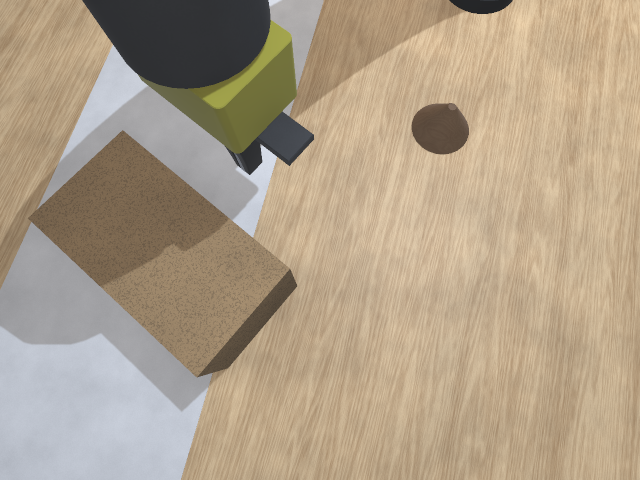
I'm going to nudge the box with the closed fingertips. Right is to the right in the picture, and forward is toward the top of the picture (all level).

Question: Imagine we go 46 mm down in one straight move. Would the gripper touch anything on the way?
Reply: No
